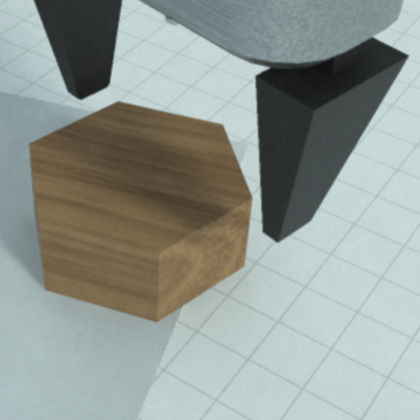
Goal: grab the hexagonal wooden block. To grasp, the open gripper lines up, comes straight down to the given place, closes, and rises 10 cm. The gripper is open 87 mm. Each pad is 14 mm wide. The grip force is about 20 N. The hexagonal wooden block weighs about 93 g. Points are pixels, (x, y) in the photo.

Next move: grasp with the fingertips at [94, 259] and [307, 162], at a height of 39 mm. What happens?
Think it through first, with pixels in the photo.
Way in: clear.
Between the pads: nothing. They close 6 mm short of it.
Answer: The fingers miss it, and close on air.
